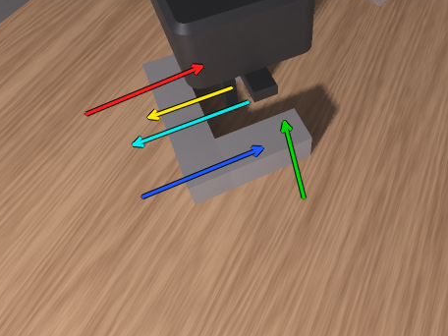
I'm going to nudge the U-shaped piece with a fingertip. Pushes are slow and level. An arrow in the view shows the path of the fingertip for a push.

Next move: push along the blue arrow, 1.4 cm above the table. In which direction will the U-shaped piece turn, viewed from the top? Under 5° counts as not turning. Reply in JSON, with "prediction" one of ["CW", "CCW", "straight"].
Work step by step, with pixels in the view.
The push goes from [142, 196] to [261, 148].
In the view, it goes mostly right.
The center of mass is at [213, 112].
The push's line passes below the center of mass.
Pushing right, below the center of mass, turns it counterclockwise.
Answer: {"prediction": "CCW"}
